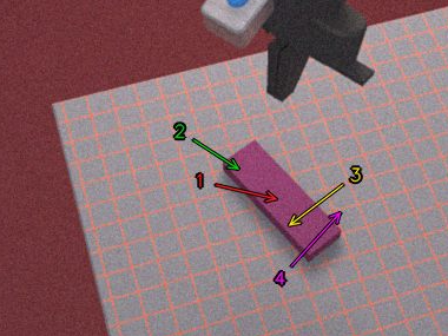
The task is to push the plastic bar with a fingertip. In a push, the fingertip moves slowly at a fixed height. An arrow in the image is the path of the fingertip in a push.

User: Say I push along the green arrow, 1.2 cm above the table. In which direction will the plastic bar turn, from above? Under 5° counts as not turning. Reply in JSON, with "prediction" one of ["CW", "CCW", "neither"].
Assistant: {"prediction": "neither"}
